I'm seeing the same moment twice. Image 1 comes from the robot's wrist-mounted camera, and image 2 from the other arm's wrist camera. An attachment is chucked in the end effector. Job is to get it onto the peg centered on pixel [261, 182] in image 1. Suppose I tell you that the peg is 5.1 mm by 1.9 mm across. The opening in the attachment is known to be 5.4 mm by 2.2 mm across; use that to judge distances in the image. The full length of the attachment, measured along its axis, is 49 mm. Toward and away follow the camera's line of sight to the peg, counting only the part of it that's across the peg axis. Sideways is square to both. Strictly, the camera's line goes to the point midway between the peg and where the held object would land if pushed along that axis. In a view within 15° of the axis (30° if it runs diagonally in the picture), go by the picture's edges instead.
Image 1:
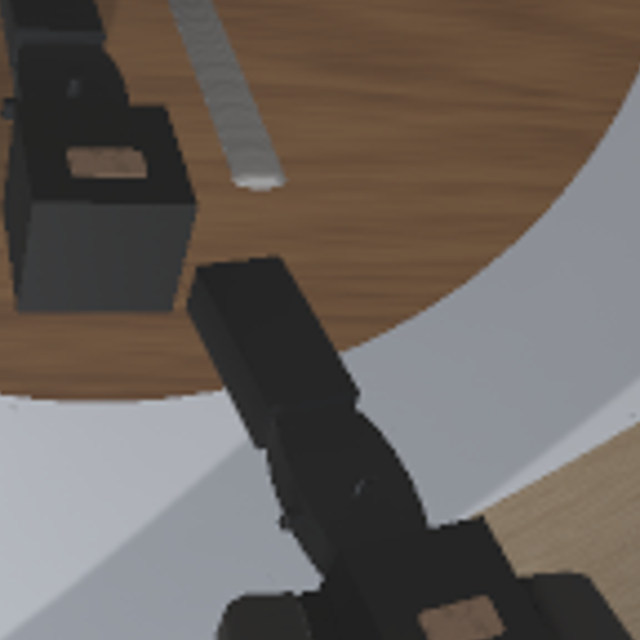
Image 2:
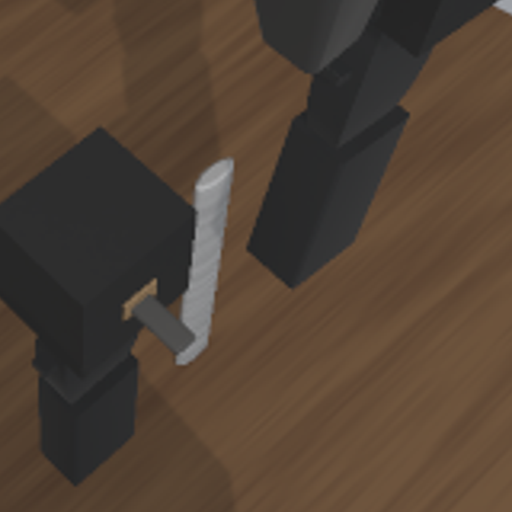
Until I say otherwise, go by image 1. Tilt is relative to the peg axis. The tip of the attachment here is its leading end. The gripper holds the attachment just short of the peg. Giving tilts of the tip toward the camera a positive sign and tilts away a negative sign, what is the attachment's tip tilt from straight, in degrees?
+5°

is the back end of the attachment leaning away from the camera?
yes

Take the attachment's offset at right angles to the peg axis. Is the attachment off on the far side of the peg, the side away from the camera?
Yes

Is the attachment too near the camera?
No

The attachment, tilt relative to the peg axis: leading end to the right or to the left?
left

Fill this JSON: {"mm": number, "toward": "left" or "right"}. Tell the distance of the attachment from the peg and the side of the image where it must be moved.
{"mm": 5.7, "toward": "right"}
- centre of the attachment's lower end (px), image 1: (232, 280)
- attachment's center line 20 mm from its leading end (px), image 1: (315, 435)
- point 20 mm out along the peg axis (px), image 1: (316, 337)
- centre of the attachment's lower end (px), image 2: (299, 246)
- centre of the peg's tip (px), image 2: (214, 172)
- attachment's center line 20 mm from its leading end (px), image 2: (356, 104)
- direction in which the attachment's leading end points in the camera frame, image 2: [-0.12, 0.68, 0.72]
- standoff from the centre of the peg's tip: 0.0010 m
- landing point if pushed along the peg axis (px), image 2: (298, 251)
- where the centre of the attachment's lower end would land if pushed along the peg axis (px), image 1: (230, 273)

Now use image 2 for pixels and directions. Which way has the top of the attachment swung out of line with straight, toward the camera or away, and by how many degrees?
Away from the camera, 8°

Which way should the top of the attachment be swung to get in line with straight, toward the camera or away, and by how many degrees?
Toward the camera, 8°

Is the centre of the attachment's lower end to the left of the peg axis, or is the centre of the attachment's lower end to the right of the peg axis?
right

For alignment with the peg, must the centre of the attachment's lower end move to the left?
yes
